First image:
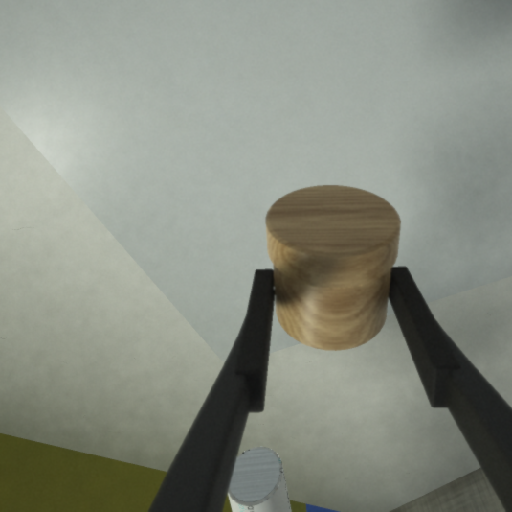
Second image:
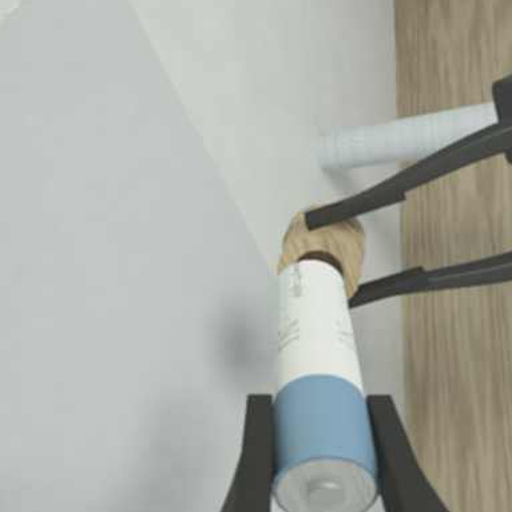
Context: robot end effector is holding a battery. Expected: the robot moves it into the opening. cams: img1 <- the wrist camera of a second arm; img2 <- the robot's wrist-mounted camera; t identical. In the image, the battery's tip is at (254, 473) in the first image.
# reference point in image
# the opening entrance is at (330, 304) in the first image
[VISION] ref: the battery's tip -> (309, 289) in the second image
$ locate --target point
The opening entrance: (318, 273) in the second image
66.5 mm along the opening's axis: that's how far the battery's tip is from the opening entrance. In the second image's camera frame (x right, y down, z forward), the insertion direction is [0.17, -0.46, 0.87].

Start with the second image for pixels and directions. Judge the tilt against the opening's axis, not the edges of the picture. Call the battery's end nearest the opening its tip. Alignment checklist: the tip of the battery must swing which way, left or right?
right
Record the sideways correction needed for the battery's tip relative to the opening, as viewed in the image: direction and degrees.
Right, 10°
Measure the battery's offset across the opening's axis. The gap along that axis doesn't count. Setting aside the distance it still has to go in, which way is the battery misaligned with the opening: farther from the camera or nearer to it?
Nearer
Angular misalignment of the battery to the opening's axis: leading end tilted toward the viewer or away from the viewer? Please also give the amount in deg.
Toward, 2 deg
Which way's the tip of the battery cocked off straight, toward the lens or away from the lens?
Toward
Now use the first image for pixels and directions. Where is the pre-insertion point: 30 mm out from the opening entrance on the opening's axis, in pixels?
(329, 369)
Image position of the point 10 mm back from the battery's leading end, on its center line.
(258, 493)
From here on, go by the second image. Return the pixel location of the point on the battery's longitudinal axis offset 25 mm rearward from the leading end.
(313, 342)
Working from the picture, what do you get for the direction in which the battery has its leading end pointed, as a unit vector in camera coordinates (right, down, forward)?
[0.01, -0.52, 0.85]
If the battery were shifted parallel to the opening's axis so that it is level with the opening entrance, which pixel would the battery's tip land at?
(327, 208)
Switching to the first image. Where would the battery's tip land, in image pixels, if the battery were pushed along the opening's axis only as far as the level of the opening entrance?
(240, 339)
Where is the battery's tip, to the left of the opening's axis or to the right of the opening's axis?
Left
